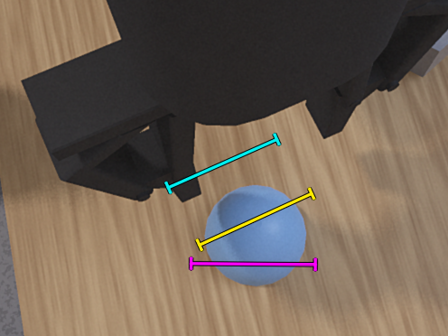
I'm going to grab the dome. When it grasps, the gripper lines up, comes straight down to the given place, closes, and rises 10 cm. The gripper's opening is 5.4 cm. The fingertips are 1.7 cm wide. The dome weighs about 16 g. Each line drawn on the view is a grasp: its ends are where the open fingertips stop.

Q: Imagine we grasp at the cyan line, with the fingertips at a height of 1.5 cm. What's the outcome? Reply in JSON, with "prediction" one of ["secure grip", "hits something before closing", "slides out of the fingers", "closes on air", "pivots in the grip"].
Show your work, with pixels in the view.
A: Open fingertips: (168, 187) and (276, 139)
Way in: clear.
Between the pads: nothing. They close 0.7 cm to the side of it.
Answer: {"prediction": "closes on air"}
